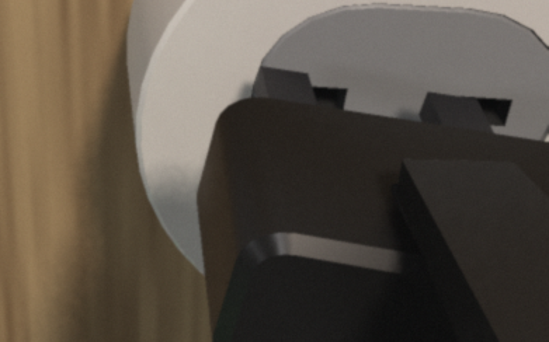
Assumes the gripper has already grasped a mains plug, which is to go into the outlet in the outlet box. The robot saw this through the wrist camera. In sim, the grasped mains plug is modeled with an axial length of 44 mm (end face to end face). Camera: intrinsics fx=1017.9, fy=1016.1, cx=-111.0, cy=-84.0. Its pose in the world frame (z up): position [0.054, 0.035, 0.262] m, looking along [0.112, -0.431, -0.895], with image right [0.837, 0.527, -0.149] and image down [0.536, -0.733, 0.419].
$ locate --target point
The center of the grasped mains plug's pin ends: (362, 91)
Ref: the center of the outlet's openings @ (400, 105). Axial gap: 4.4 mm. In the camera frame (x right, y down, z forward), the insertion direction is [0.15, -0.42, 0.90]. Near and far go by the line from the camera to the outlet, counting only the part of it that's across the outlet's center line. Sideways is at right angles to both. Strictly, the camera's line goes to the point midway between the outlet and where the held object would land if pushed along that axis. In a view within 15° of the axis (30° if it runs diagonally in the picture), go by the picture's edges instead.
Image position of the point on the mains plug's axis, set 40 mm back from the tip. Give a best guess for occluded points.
(446, 323)
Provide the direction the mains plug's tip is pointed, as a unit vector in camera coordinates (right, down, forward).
[0.18, -0.46, 0.87]
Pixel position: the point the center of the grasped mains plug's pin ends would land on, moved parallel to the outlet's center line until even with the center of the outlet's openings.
(354, 74)
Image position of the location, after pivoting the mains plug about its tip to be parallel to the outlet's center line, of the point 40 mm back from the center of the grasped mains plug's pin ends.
(465, 313)
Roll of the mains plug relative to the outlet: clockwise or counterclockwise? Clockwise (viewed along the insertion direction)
Clockwise
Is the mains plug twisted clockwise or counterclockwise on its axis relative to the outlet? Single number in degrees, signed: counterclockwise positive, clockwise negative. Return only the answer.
-5
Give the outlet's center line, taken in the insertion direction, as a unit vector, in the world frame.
[0.00, 0.00, -1.00]
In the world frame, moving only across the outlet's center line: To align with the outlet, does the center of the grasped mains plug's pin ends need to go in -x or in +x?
+x
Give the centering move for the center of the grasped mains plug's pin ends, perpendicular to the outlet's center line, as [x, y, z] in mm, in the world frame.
[8.6, -0.2, 0.0]
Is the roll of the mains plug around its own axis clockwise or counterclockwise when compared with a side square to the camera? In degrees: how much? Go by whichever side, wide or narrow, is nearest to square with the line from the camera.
Clockwise, 30°
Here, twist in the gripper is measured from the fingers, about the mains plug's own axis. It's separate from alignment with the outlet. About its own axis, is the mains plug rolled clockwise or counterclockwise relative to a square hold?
Clockwise
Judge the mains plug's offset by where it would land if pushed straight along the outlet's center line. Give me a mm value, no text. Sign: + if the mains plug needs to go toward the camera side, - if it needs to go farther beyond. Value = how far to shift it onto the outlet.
-7.7
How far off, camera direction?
7.7 mm too close to the camera.
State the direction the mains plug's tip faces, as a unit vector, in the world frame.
[0.01, 0.06, -1.00]
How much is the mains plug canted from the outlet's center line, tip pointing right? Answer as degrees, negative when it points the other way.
3
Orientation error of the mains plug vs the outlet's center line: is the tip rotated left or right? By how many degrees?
Right, 3°
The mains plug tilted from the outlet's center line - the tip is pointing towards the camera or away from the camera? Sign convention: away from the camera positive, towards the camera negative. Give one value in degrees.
-1
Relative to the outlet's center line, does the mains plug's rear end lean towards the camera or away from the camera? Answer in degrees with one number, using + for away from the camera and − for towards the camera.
1
